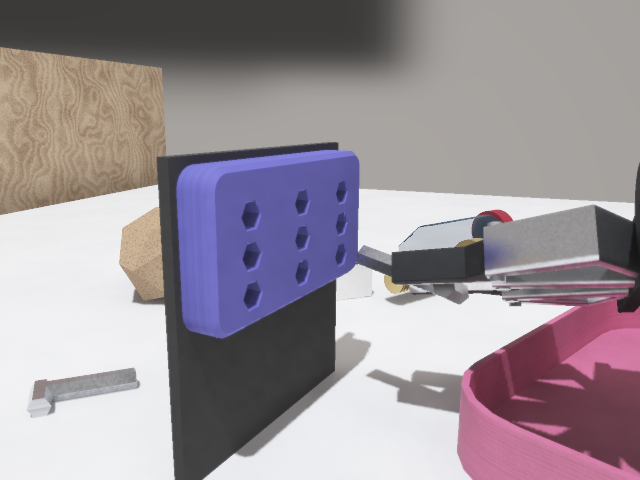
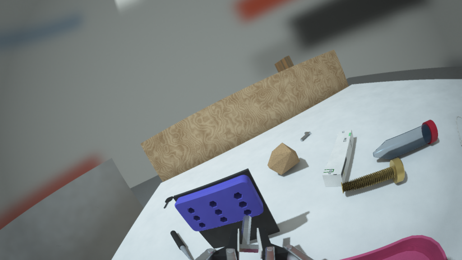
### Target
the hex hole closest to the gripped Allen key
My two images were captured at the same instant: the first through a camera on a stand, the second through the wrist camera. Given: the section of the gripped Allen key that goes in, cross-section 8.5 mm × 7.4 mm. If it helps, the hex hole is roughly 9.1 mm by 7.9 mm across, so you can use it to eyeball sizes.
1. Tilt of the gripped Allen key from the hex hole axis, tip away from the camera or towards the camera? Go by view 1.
Away
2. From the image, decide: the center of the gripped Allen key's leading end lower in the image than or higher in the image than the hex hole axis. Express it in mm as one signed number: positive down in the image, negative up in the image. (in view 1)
-1.2
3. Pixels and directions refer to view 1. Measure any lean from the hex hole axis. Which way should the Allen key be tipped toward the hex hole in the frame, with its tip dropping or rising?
dropping
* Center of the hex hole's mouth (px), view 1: [341, 255]
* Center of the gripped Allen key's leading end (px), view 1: [361, 254]
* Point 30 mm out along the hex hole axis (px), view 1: [415, 265]
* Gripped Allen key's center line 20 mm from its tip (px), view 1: [407, 272]
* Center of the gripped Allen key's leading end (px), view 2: [247, 217]
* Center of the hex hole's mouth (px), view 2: [247, 212]
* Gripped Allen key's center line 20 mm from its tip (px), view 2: [245, 233]
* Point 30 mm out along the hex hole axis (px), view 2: [247, 232]
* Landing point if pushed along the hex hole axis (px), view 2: [247, 211]
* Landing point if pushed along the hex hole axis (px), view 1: [341, 251]
